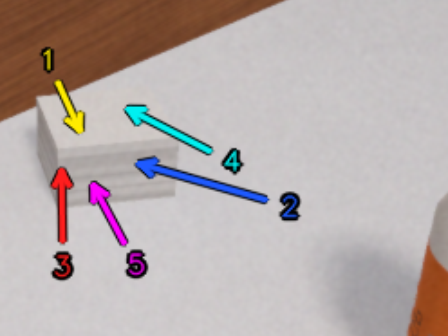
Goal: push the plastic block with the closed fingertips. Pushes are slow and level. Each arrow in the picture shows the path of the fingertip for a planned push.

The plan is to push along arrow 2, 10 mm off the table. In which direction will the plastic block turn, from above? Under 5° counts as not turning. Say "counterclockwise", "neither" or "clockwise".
neither
